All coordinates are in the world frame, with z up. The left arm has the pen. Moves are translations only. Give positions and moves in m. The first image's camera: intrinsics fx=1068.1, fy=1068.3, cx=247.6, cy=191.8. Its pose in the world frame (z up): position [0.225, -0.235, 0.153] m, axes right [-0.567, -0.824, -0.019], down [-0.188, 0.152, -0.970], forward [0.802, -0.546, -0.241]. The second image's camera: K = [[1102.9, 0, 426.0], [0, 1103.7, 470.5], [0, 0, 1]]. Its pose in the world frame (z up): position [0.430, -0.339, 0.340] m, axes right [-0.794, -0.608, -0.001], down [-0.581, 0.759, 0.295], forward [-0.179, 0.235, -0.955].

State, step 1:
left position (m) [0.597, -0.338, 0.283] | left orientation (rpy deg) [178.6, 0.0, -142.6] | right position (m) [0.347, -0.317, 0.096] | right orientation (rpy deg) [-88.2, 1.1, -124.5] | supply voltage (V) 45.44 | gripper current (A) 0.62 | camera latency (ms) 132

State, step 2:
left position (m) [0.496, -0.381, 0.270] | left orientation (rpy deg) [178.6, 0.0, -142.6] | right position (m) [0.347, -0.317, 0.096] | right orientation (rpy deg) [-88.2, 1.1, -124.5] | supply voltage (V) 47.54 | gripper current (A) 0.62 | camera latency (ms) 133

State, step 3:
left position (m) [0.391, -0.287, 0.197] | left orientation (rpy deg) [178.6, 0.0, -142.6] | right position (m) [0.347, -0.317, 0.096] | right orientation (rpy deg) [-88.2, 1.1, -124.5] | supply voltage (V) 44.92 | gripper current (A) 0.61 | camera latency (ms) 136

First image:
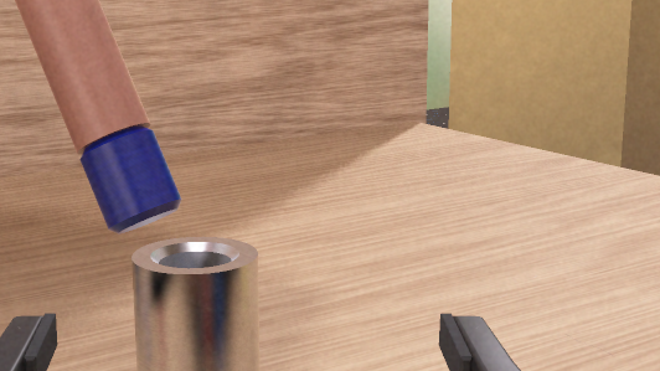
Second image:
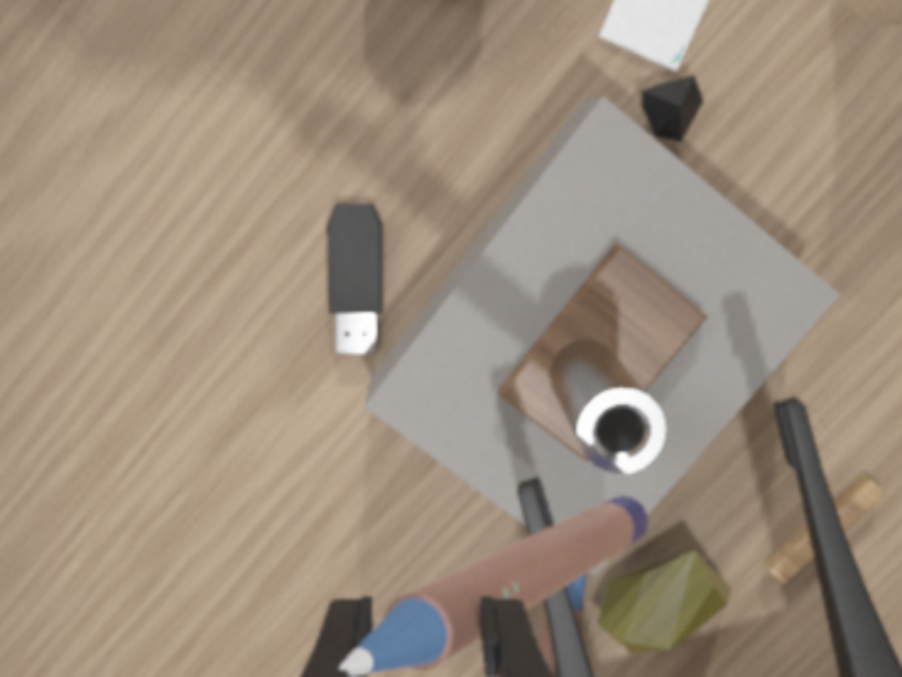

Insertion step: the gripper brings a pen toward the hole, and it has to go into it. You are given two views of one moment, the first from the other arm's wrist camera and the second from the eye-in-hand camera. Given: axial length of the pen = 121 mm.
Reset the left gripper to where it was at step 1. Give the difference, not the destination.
[0.206, -0.051, 0.086]
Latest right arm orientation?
[-88.2, 1.1, -124.5]
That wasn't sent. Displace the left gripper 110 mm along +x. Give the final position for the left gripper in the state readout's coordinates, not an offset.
[0.501, -0.287, 0.197]
